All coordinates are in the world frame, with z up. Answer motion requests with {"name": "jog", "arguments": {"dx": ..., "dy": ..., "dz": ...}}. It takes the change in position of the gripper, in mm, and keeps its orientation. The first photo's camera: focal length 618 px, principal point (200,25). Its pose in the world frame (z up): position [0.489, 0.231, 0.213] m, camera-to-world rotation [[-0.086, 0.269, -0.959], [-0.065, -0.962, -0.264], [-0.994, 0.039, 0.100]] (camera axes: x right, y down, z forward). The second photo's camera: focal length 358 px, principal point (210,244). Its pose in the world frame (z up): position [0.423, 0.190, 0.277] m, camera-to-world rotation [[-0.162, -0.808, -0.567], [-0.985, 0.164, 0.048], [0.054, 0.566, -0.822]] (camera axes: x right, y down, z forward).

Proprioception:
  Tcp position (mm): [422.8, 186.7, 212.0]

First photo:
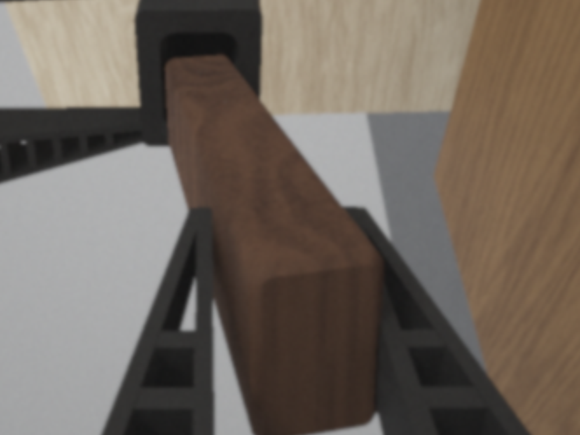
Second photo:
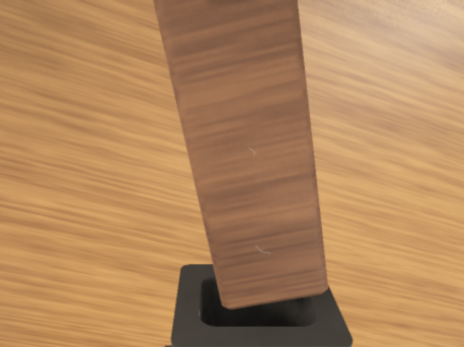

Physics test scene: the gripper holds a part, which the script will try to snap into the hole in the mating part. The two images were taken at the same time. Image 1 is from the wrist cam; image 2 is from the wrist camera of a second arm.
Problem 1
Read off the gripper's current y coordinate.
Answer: 186.7 mm

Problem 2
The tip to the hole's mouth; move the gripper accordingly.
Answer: {"name": "jog", "arguments": {"dx": -2.5, "dy": 3.4, "dz": -0.2}}
